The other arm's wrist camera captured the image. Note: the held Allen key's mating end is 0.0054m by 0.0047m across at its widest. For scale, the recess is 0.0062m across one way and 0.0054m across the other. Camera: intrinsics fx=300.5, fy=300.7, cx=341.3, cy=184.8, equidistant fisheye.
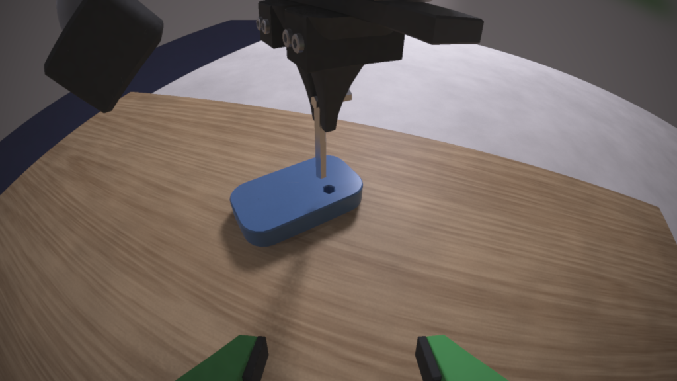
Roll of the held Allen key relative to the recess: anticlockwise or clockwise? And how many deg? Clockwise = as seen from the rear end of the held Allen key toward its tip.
Can't tell exactly from this view: probably between 11° clockwise and 22° anticlockwise. A closer look or another angle would help.
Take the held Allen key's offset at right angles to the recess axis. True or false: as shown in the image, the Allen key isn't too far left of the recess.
False
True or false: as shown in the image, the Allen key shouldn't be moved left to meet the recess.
True
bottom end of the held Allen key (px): (321, 175)
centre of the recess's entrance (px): (328, 189)
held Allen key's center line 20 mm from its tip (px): (320, 140)
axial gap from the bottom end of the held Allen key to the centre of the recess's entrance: 11 mm
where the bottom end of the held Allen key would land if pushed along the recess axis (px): (321, 192)
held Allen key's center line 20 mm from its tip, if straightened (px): (320, 140)
